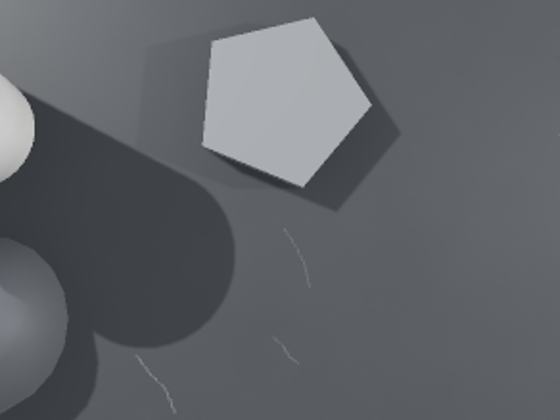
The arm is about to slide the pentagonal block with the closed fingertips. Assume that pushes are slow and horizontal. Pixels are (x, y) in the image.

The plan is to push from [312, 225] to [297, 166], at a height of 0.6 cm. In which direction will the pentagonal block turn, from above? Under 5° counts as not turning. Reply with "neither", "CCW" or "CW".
neither
